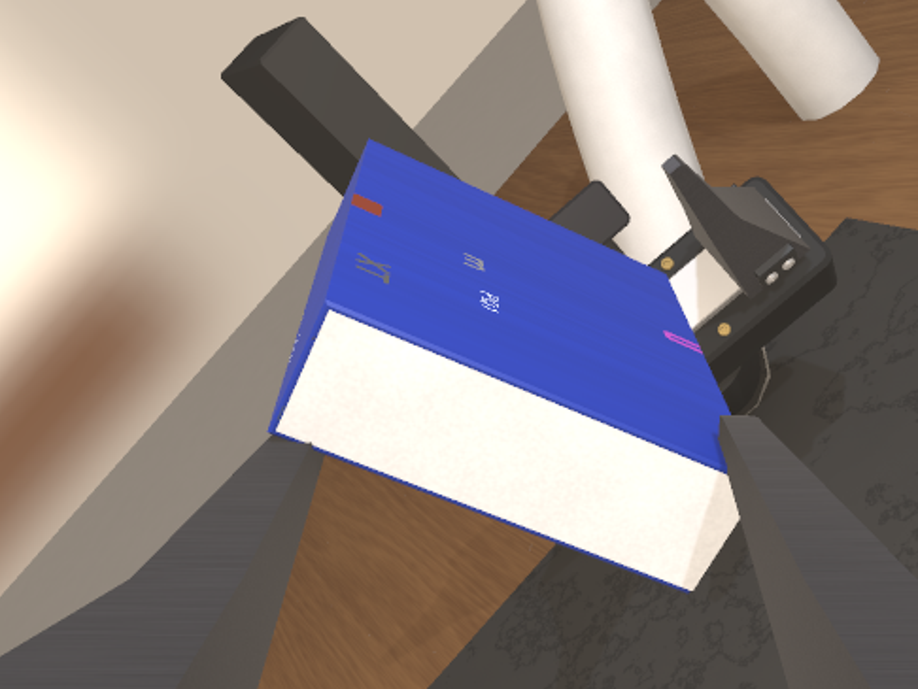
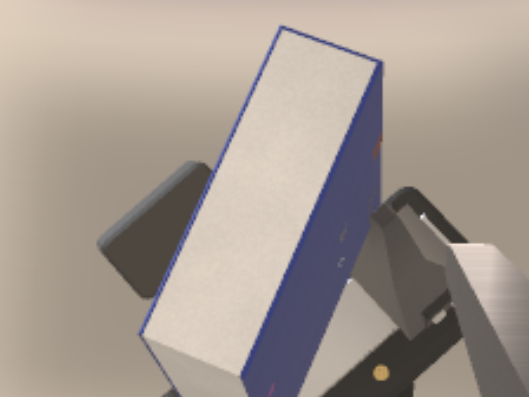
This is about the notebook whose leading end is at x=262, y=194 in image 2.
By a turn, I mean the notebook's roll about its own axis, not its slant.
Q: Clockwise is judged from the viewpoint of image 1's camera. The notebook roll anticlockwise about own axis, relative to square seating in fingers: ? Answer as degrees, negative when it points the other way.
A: -26

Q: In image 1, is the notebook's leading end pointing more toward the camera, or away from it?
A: away

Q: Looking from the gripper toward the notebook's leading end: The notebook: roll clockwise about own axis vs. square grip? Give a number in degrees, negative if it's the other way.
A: 26

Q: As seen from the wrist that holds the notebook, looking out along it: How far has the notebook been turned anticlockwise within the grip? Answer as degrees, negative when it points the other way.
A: -26

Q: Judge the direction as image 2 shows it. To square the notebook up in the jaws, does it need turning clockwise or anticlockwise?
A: clockwise
